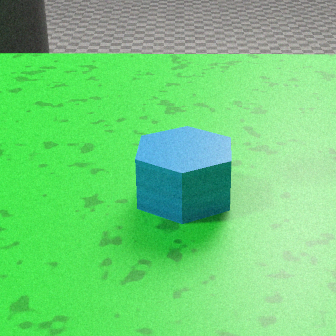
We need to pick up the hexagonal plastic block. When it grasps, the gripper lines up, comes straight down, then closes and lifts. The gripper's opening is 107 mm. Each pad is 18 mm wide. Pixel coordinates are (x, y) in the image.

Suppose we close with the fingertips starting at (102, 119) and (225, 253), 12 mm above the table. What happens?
It's held firmly, and lifts cleanly.
